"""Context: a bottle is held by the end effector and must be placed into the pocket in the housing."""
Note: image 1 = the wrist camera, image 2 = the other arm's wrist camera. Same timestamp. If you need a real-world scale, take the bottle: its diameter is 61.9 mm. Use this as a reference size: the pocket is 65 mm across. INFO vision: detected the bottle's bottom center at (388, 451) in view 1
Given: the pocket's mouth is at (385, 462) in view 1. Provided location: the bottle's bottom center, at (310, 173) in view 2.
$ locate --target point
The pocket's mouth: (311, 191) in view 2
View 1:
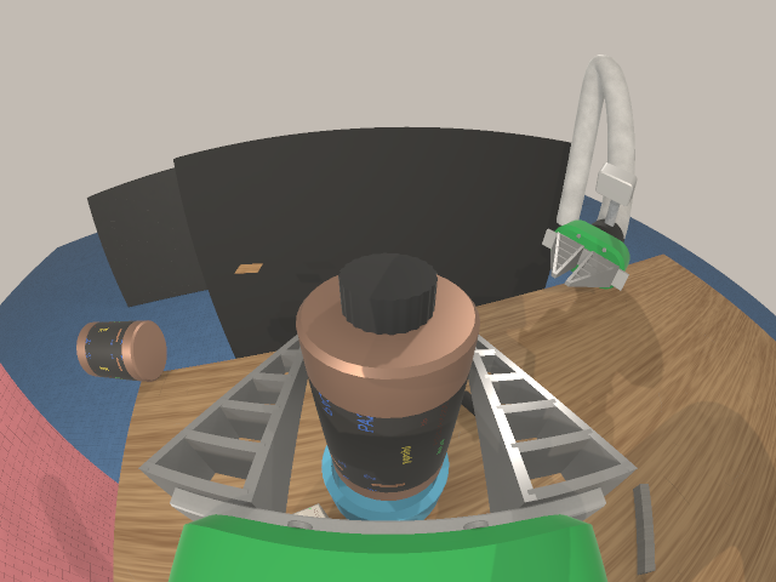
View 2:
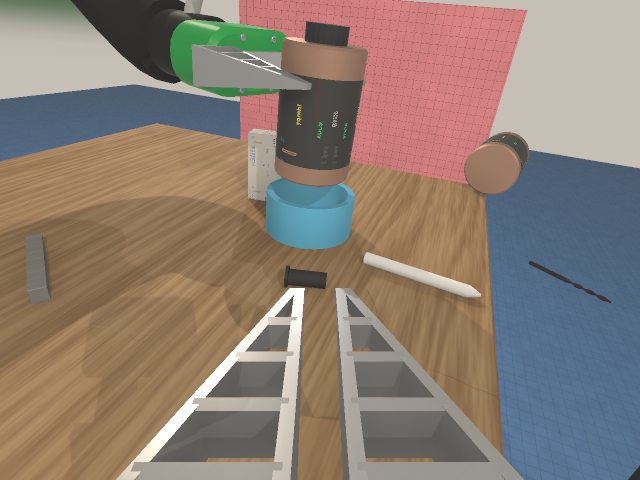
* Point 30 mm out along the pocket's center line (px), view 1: (384, 439)
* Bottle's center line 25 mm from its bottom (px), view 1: (388, 428)
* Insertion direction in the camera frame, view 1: [0.00, 0.83, 0.56]
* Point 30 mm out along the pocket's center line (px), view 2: (314, 157)
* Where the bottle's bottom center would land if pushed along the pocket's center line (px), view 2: (309, 191)
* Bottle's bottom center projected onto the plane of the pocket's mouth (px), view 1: (388, 462)
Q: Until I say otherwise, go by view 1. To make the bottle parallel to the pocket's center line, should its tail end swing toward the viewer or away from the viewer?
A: Toward
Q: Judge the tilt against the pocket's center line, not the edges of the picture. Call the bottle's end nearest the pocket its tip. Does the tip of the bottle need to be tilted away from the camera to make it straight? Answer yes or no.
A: yes
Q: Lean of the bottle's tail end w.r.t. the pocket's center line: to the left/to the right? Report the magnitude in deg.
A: 0°
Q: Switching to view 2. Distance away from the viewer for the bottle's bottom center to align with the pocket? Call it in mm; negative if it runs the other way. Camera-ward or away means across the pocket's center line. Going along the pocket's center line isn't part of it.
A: 1.0
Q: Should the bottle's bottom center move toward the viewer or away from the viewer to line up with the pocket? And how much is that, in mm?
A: 1.0 mm away
